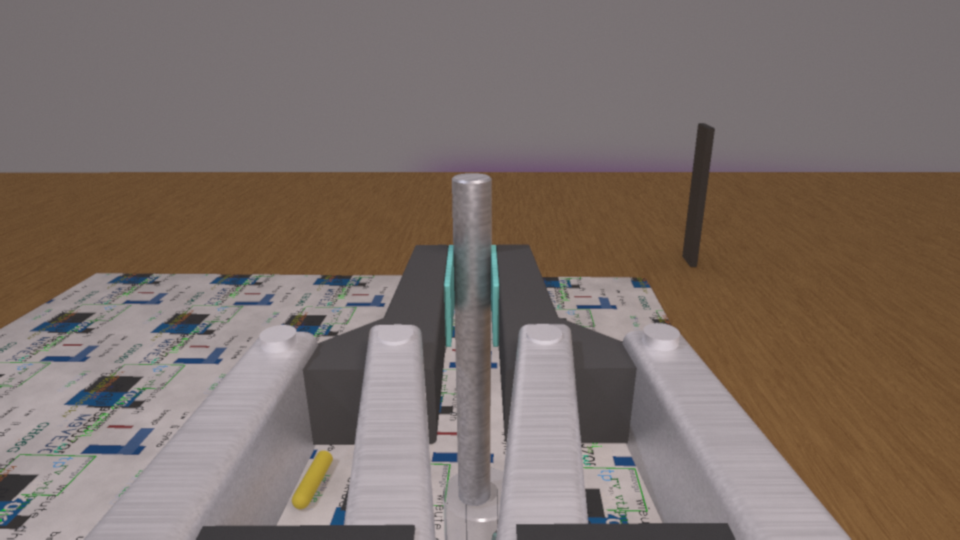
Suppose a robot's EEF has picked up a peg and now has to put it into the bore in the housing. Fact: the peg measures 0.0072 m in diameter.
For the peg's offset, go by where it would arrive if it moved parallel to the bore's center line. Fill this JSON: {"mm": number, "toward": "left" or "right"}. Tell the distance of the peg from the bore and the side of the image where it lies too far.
{"mm": 1.7, "toward": "left"}
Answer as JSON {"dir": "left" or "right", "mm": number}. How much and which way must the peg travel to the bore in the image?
{"dir": "right", "mm": 1.7}
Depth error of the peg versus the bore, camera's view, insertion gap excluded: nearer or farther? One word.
nearer
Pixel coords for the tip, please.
x=474, y=495
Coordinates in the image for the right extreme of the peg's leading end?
x=490, y=495
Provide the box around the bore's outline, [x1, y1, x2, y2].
[465, 480, 498, 503]
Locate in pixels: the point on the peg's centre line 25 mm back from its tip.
x=473, y=399
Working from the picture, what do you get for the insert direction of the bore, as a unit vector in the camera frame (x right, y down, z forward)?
[0.00, 0.93, 0.36]
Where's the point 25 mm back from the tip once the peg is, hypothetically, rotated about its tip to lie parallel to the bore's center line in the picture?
x=473, y=399
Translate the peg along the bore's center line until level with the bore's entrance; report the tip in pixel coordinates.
x=474, y=498
